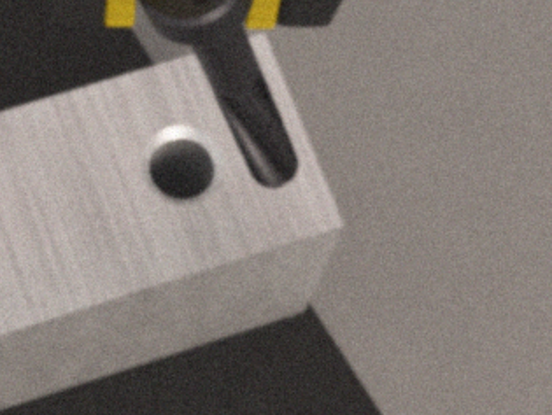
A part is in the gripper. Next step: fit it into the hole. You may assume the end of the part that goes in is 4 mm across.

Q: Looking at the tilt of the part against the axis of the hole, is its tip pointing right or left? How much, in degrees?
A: 16.9° right

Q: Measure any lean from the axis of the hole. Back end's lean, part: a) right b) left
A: b

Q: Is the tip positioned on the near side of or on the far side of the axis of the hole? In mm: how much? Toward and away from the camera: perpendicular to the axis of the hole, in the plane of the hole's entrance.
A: 0.5 mm to the near side

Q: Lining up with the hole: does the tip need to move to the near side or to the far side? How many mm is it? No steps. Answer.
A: 0.5 mm to the far side
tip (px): (274, 166)
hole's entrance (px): (182, 165)
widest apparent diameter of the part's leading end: 50 px
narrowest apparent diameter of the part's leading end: 45 px
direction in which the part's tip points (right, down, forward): [0.26, 0.39, 0.89]
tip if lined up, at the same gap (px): (189, 135)
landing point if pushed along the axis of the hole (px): (264, 195)
